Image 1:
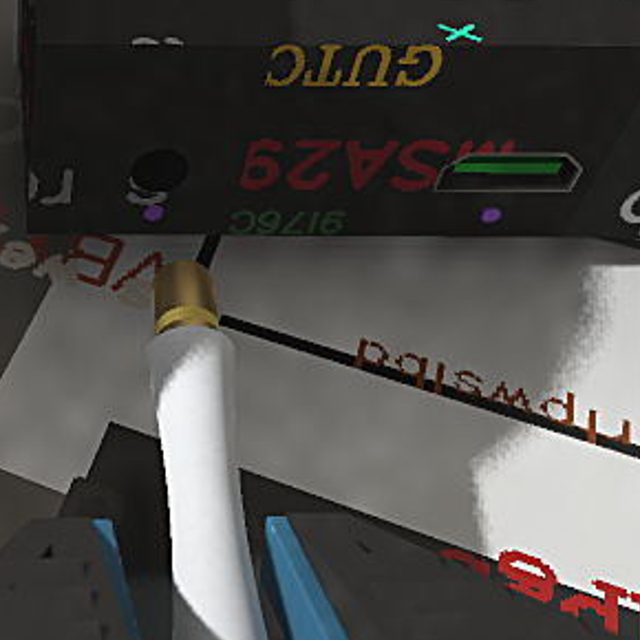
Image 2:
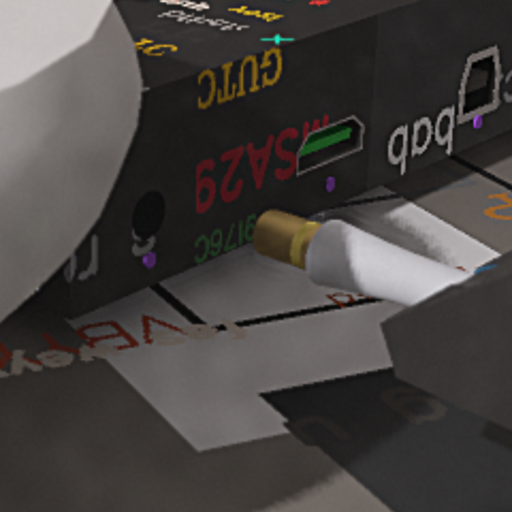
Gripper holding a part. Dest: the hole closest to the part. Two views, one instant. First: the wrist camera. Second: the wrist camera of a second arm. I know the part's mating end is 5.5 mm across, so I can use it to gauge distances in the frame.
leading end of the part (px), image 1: (182, 279)
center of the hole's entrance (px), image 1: (159, 171)
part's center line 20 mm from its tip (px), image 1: (201, 463)
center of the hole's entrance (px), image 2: (148, 215)
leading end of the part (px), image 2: (267, 232)
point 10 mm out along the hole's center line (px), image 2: (211, 235)
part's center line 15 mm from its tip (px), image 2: (371, 266)
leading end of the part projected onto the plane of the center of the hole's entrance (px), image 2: (146, 194)
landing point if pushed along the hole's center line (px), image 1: (158, 151)

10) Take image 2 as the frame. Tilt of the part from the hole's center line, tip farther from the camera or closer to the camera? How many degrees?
3° farther

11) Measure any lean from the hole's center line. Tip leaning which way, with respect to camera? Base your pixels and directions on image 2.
Away from the camera.

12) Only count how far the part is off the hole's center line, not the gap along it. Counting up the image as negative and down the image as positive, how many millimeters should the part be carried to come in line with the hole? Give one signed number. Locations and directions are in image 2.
+2.3 mm

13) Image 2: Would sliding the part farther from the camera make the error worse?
No

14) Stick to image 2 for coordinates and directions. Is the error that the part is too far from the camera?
No
